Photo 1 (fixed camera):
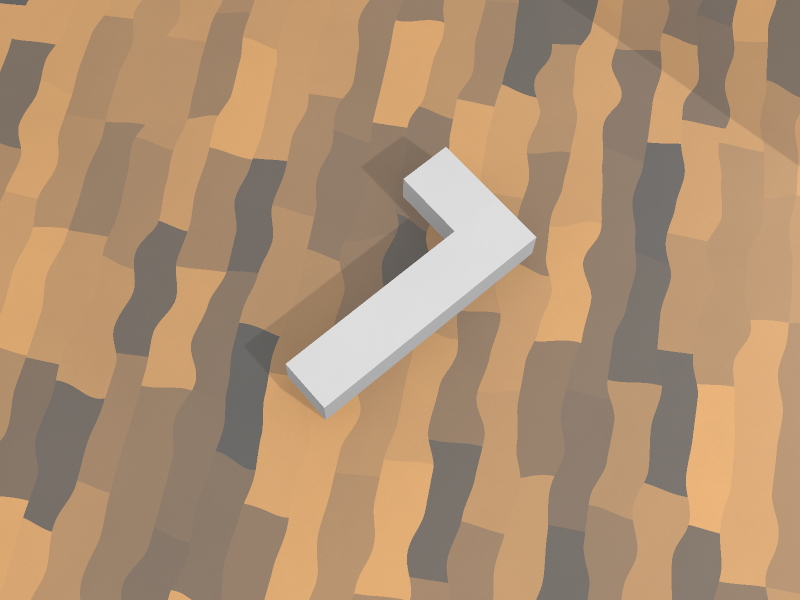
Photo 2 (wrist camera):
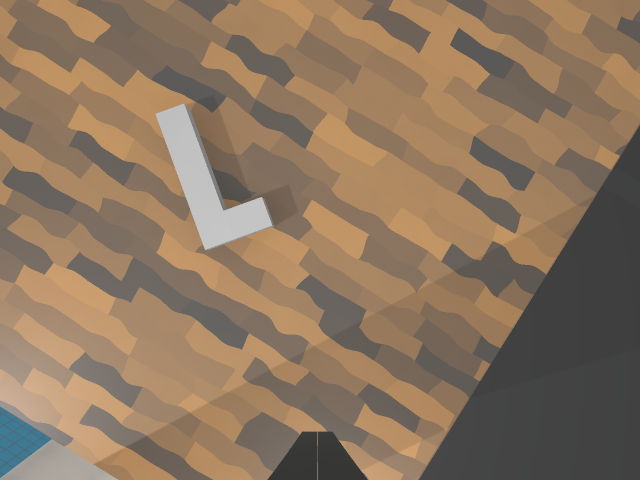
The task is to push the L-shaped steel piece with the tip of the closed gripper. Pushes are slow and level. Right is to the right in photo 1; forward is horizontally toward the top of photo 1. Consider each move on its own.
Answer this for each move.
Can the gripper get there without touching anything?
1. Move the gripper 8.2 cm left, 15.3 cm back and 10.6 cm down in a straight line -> Yes.
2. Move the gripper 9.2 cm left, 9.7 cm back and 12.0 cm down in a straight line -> Yes.
